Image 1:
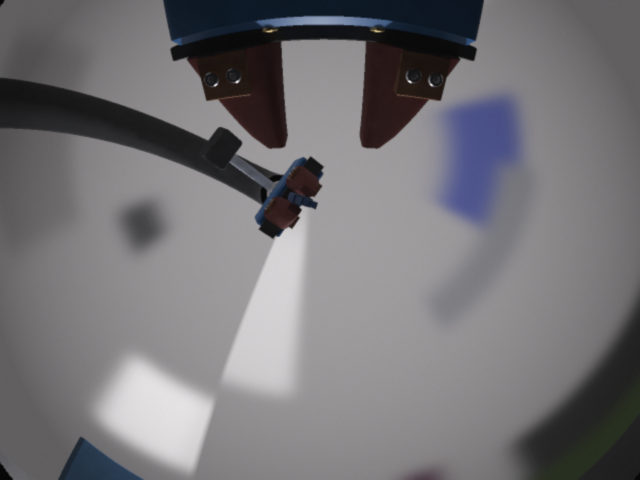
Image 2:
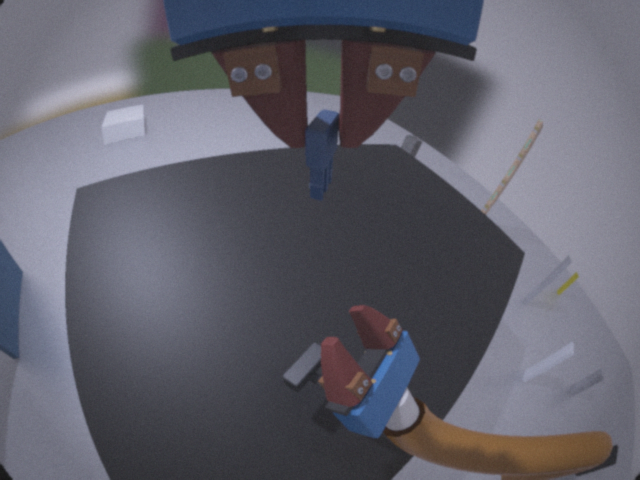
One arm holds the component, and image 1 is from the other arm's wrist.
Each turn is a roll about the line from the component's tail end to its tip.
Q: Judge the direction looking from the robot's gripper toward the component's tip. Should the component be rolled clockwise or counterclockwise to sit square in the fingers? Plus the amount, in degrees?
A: 19 degrees counterclockwise

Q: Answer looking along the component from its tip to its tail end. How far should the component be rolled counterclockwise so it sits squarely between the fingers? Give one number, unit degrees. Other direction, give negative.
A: -19

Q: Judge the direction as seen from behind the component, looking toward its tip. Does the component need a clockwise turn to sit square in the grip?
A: No
